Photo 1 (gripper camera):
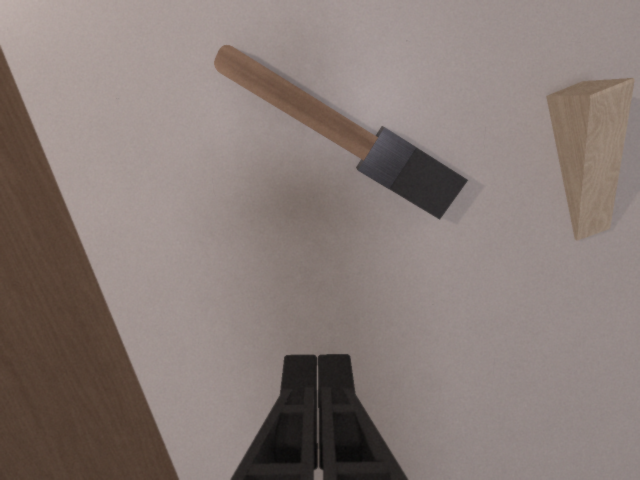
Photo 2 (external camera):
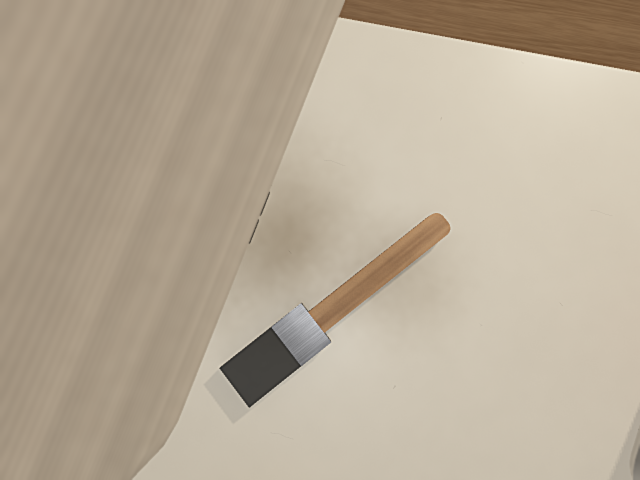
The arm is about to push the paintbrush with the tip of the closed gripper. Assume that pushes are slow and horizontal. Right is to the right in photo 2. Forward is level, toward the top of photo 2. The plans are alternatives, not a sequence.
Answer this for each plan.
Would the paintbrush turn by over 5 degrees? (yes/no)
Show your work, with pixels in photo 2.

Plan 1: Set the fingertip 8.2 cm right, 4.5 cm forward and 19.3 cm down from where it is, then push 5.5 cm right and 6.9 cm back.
Center of mass: [326, 314]
Path: [404, 190] to [483, 287]
Looking along the push, its line passes 9.9 cm left of the center of mass.
Pushing on the left turns it clockwise.
Answer: yes

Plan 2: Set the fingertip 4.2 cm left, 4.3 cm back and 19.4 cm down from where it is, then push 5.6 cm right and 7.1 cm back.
Center of mass: [326, 314]
Path: [229, 313] to [308, 417]
Looking along the push, its line passes 5.3 cm right of the center of mass.
Pushing on the right turns it counterclockwise.
Answer: yes

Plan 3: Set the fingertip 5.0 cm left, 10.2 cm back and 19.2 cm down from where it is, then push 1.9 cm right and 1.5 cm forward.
Center of mass: [326, 314]
Path: [216, 401] to [244, 379]
The line of the push goes through the center of mass.
That leaves almost no lever to turn it.
Answer: no

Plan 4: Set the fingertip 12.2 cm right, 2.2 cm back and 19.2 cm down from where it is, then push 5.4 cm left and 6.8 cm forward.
Center of mass: [326, 314]
Path: [462, 284] to [385, 189]
Looking along the push, its line passes 8.9 cm right of the center of mass.
Pushing on the right turns it counterclockwise.
Answer: yes

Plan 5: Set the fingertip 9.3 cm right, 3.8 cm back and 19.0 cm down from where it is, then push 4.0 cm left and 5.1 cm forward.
Center of mass: [326, 314]
Path: [423, 307] to [364, 233]
Looking along the push, its line passes 5.6 cm right of the center of mass.
Pushing on the right turns it counterclockwise.
Answer: yes

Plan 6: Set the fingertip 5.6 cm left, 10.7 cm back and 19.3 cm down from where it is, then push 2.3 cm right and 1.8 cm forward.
Center of mass: [326, 314]
Path: [207, 408] to [241, 381]
The line of the push goes through the center of mass.
That leaves almost no lever to turn it.
Answer: no
